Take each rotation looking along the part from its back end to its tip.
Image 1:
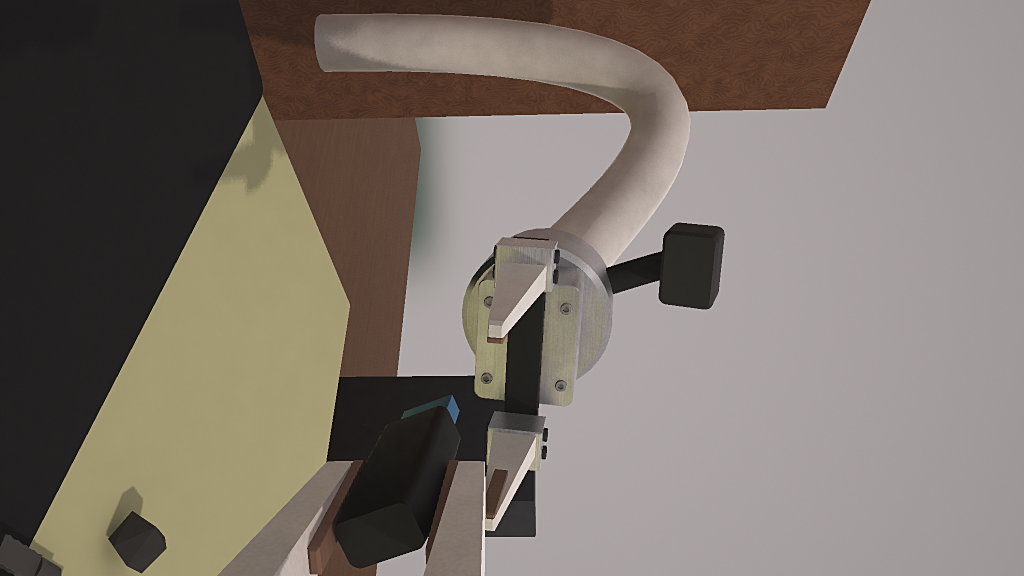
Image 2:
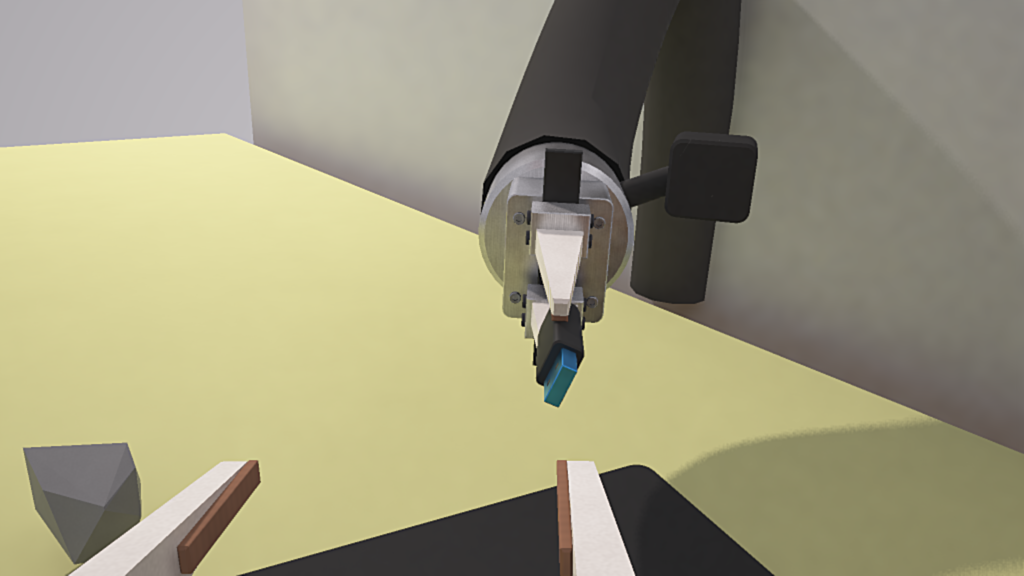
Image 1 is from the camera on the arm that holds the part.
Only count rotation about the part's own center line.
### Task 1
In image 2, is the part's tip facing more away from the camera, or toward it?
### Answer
Toward
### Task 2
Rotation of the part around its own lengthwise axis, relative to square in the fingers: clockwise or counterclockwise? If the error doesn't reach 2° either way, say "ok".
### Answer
Counterclockwise
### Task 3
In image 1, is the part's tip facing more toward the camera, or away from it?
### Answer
Away
